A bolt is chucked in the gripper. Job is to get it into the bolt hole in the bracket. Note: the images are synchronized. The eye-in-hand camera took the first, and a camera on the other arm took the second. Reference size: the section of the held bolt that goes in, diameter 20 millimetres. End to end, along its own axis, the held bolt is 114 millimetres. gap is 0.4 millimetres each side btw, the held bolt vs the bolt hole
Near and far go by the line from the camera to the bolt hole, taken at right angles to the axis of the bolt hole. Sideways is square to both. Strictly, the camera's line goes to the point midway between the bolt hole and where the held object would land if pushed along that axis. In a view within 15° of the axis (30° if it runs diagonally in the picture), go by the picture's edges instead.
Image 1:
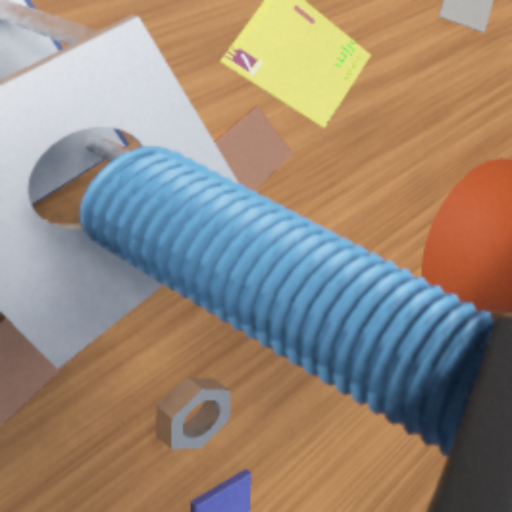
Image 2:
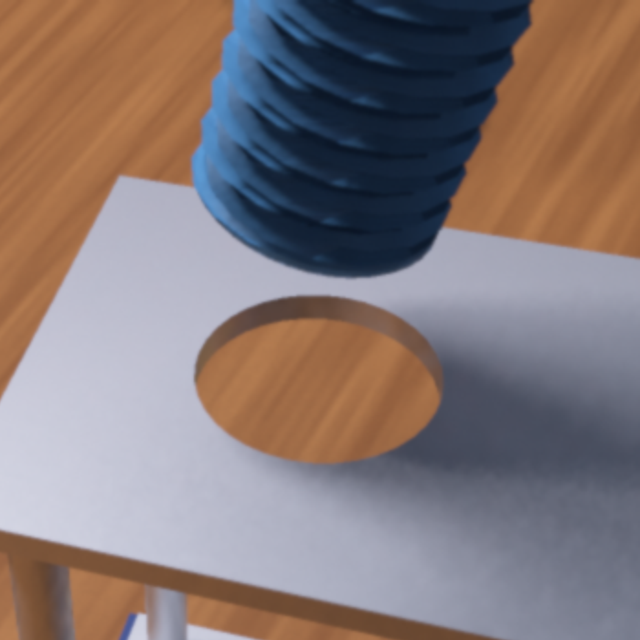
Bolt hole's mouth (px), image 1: (92, 177)
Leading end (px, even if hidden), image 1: (133, 193)
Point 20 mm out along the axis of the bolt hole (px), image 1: (141, 206)
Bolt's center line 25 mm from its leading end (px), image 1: (228, 246)
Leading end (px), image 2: (314, 201)
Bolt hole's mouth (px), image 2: (317, 374)
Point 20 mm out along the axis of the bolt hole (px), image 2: (333, 175)
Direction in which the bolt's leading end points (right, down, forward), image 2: [-0.19, 0.66, 0.73]
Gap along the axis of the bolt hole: 16.8 mm
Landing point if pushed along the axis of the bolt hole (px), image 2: (303, 366)
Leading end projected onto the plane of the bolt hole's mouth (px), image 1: (92, 170)
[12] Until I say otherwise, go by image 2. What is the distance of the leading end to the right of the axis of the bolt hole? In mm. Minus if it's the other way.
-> -1.2
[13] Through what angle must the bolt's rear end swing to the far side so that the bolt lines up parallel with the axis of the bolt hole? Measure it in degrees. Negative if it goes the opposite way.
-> -2
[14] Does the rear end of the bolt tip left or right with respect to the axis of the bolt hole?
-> Right
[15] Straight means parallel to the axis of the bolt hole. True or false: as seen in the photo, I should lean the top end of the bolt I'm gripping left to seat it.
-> True
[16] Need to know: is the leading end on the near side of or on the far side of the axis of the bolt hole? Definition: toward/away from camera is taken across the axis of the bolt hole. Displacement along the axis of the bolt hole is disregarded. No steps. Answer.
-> Far side
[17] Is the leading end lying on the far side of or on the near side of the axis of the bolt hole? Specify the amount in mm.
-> 1.0 mm to the far side
